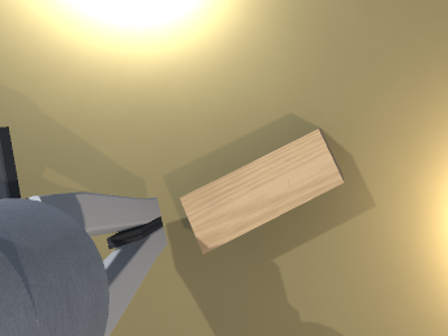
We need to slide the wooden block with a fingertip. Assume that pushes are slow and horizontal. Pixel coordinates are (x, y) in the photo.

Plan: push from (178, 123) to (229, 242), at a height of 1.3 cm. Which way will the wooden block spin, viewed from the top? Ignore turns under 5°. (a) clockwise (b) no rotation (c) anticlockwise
c
